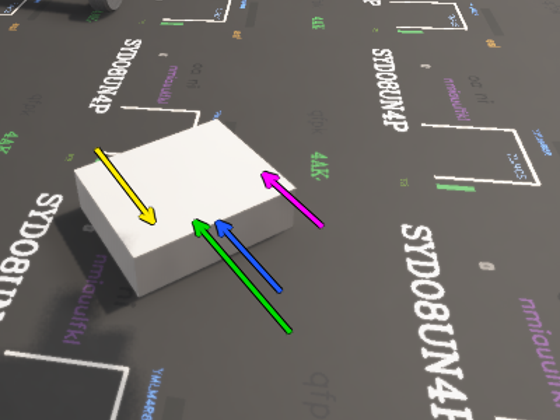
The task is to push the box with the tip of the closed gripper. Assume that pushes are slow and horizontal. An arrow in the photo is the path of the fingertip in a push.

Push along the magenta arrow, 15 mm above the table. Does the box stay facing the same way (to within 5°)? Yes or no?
No
